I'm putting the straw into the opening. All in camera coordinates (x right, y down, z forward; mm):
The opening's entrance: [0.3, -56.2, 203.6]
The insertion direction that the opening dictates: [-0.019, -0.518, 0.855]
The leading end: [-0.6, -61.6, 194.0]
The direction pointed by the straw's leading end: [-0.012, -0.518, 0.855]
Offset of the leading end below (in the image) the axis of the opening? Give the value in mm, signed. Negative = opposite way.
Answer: -10
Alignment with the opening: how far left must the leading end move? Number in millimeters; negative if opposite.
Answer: -1
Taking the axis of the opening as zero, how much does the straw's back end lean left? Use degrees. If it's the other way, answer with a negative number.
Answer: 0
